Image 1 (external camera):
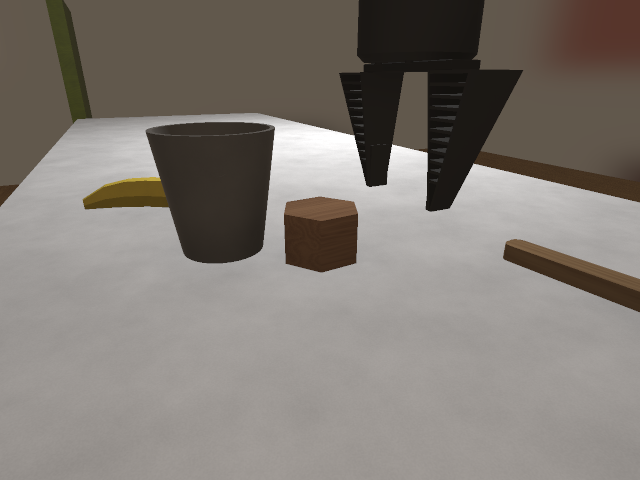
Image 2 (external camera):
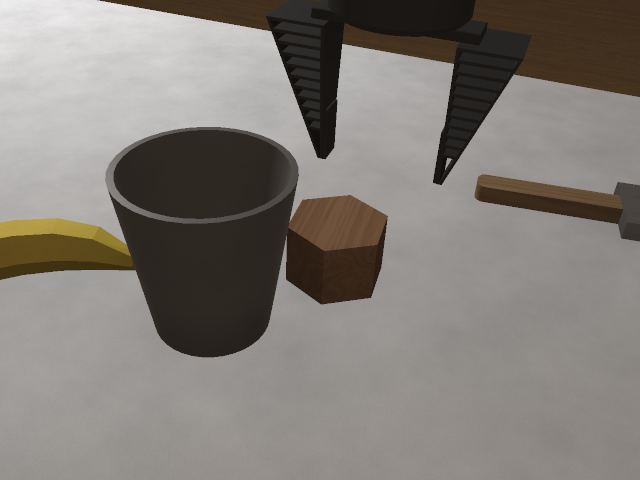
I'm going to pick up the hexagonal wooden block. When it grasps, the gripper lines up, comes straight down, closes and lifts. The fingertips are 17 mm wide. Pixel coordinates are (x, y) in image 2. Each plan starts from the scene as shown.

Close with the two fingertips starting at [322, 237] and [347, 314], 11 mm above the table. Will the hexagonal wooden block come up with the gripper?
No

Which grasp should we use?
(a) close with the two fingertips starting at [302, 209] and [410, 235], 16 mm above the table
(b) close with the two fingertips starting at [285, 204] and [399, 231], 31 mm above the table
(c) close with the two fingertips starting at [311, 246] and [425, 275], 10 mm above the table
(b)

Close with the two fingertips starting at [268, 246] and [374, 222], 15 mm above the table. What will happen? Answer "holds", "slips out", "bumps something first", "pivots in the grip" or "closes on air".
bumps something first
